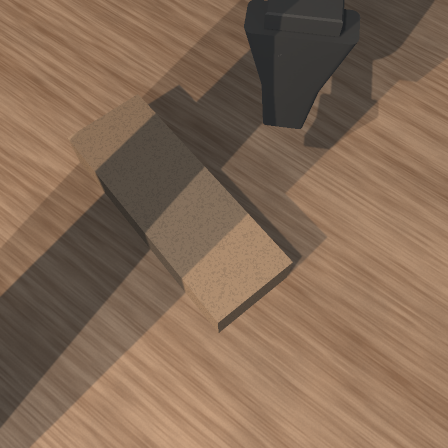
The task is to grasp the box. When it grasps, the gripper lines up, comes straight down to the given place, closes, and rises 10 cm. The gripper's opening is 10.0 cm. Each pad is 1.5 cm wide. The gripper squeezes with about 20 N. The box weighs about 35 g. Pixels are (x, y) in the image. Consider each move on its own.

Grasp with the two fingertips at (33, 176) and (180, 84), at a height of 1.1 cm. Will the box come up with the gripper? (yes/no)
yes

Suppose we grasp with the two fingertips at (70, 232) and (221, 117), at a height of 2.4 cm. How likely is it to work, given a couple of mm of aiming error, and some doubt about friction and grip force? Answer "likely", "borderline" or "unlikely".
borderline

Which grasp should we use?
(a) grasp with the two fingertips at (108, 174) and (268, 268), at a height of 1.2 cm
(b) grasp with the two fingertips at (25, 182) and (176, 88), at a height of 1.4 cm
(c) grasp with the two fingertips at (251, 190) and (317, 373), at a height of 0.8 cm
(b)

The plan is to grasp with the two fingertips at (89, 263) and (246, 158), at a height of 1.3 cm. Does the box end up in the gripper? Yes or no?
Yes

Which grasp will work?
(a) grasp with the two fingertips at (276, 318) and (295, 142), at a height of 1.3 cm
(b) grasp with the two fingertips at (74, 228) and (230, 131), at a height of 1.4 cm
(b)

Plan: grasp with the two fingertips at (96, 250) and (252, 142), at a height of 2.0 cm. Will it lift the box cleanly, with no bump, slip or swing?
Yes
